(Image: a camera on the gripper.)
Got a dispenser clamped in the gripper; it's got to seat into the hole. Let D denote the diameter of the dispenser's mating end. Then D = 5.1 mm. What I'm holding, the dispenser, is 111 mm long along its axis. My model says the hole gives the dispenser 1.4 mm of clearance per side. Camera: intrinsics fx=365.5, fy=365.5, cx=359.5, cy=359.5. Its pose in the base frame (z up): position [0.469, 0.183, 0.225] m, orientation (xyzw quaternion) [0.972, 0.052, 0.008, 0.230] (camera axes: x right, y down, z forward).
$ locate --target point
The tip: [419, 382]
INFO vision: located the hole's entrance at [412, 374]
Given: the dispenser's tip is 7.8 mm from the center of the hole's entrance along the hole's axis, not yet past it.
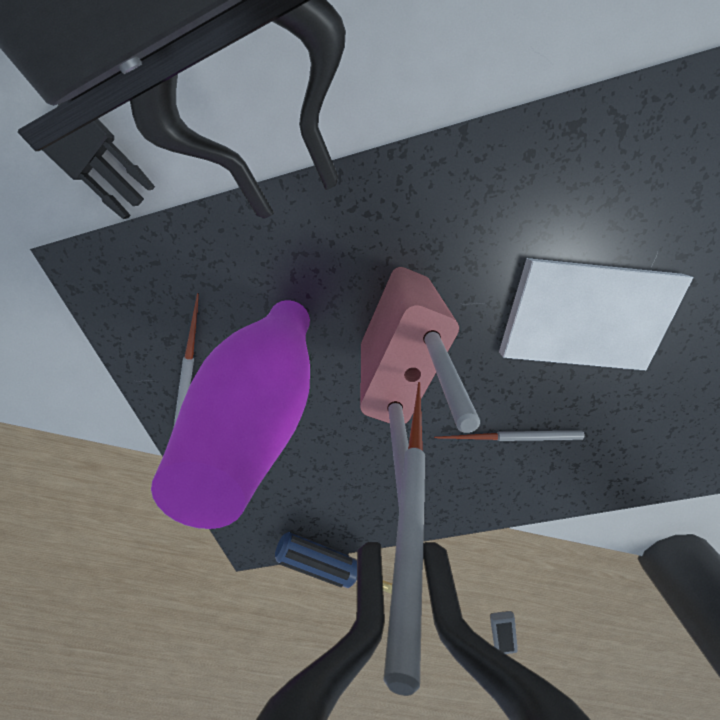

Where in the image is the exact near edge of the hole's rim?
[410, 367]
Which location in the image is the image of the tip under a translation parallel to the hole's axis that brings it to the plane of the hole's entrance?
[416, 374]
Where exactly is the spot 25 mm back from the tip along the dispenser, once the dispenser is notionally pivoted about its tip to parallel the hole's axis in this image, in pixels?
[427, 415]
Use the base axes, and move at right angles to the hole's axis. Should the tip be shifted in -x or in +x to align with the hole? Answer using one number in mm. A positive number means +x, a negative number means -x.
-1.9
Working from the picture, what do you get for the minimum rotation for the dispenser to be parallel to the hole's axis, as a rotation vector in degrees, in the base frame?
[-2, 9, 0]
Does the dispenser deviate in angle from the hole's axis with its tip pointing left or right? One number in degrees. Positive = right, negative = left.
9.3
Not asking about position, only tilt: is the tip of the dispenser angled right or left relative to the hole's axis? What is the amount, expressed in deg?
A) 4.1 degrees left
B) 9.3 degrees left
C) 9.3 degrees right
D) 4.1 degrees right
C
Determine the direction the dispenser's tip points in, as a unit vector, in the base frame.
[0.16, 0.03, -0.99]
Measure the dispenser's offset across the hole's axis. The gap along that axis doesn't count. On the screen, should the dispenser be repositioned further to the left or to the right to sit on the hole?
It should be repositioned further to the left.
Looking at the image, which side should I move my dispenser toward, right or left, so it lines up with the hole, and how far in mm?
Left, 1.9 mm
